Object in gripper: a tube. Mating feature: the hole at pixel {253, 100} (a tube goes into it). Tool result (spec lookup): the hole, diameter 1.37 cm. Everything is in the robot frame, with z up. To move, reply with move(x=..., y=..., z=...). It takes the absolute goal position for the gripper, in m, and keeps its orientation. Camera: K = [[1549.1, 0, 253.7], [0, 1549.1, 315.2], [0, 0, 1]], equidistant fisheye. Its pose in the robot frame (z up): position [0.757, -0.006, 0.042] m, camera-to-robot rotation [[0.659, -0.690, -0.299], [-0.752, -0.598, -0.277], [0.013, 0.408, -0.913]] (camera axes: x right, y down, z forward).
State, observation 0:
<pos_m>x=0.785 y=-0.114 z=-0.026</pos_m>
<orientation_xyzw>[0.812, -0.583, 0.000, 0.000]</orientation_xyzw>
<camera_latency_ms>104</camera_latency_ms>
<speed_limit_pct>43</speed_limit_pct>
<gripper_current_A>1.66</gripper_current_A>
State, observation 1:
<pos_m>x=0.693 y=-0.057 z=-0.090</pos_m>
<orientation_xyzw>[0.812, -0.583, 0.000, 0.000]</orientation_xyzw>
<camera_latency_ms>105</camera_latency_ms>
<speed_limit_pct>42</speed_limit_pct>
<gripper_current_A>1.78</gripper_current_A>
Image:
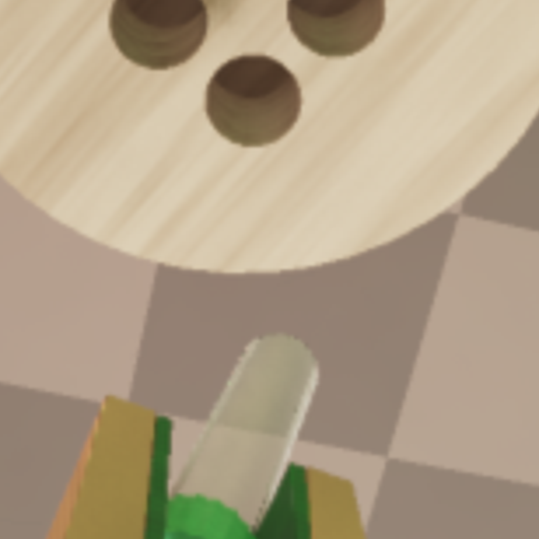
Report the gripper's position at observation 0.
x=0.785 y=-0.114 z=-0.026

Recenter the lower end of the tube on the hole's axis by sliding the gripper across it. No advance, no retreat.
move(x=0.710, y=-0.038, z=-0.090)

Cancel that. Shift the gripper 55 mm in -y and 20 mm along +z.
move(x=0.693, y=-0.112, z=-0.070)
